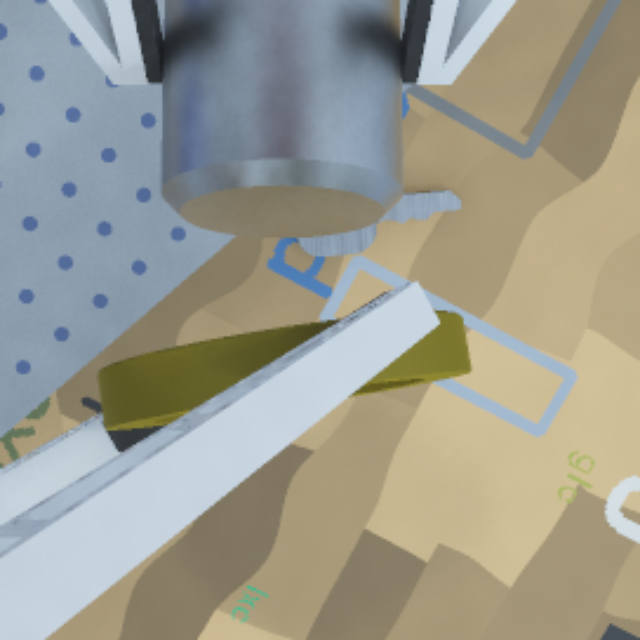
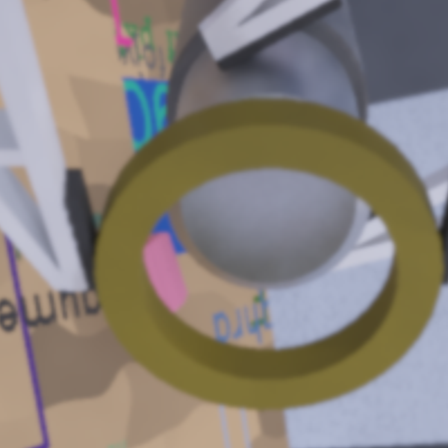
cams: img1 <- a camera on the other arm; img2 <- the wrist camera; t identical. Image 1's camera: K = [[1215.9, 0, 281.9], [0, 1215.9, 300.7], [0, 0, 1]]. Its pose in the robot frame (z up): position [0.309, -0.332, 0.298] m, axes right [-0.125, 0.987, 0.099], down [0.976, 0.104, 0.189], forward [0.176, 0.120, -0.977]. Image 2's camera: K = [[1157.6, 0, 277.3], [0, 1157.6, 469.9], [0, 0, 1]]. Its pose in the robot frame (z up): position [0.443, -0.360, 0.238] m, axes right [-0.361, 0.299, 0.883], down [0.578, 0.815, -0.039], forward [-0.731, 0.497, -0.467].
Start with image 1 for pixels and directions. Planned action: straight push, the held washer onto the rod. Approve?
Not yet. Tilt the held washer's back end 9° left and 4° towards the camera, pivoting on its leading end. Then slide it straight on.
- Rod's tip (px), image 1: (282, 213)
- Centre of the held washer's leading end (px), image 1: (279, 345)
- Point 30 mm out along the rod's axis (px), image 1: (282, 505)
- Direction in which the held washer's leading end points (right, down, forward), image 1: [-0.16, -0.98, 0.12]
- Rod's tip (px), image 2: (268, 203)
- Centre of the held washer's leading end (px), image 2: (268, 251)
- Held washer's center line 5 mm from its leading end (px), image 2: (269, 278)
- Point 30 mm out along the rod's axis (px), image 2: (271, 323)
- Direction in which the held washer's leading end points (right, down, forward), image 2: [-0.02, -0.72, 0.70]
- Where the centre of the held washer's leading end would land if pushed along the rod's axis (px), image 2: (267, 202)
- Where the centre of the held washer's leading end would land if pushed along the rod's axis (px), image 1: (279, 214)
